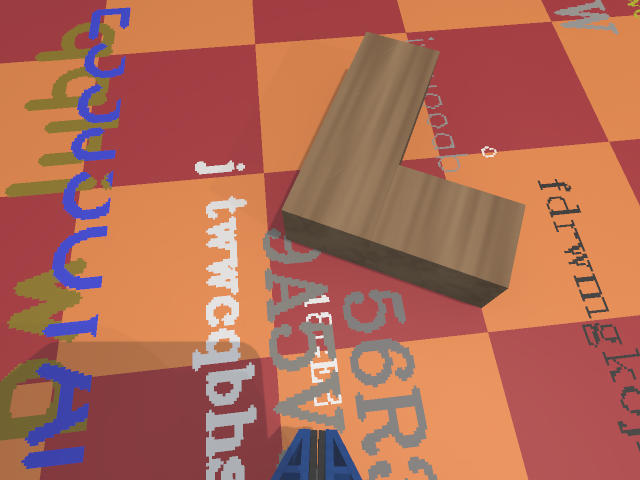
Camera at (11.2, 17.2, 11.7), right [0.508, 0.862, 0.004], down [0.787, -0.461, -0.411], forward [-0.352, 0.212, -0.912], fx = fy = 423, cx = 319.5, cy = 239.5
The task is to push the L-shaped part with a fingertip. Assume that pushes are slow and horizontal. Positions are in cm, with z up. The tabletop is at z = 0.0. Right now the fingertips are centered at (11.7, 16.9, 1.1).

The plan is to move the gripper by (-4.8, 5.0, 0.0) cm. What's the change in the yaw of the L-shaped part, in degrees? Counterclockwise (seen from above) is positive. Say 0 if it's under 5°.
0
